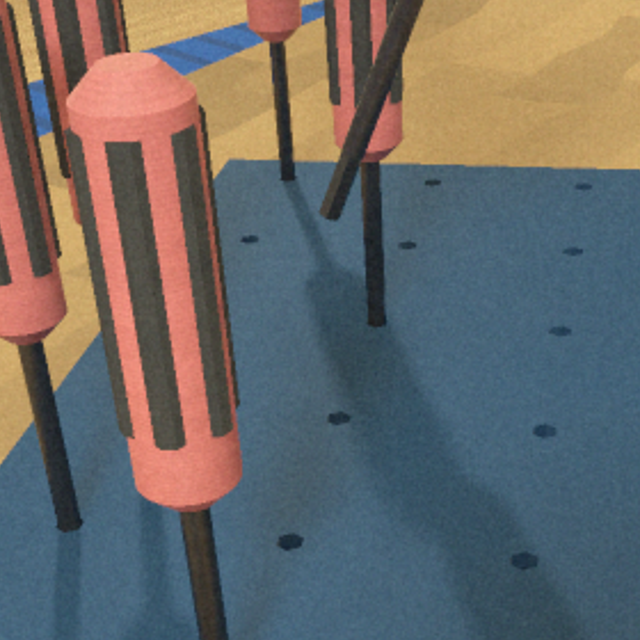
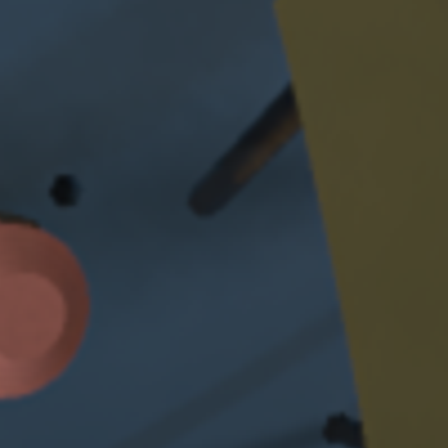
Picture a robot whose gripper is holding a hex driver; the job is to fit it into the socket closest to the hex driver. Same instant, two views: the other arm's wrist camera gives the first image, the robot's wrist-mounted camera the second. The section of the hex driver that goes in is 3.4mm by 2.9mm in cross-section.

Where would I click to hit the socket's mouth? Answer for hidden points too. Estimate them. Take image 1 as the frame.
(338, 418)
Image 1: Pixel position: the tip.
(329, 216)
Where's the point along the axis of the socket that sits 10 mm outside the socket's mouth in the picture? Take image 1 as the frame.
(335, 363)
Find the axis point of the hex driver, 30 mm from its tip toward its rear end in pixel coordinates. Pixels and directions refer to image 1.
(404, 16)
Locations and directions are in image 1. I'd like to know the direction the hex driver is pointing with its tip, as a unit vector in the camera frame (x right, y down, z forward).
[-0.35, 0.74, 0.57]
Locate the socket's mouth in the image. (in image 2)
(65, 191)
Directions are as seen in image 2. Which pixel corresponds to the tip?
(202, 202)
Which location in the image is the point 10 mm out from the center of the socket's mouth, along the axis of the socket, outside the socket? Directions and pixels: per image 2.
(100, 195)
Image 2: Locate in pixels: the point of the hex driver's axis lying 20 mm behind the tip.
(280, 121)
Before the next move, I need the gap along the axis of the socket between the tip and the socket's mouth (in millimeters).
35 mm
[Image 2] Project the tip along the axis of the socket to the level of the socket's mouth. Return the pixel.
(66, 185)
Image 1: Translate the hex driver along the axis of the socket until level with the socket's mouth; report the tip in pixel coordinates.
(342, 418)
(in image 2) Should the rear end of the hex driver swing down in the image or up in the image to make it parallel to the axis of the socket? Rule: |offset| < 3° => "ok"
Down
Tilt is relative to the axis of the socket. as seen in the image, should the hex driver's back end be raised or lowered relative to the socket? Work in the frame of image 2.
it should be lowered.
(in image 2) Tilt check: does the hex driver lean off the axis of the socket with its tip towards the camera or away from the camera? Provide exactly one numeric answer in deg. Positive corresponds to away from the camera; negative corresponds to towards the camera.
9
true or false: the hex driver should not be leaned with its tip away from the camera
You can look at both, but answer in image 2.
true
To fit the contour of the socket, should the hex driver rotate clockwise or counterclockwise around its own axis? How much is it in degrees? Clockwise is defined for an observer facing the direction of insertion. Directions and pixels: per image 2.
Unclear from this view: probably between 26° clockwise and 12° counterclockwise. A closer look or another angle would help.
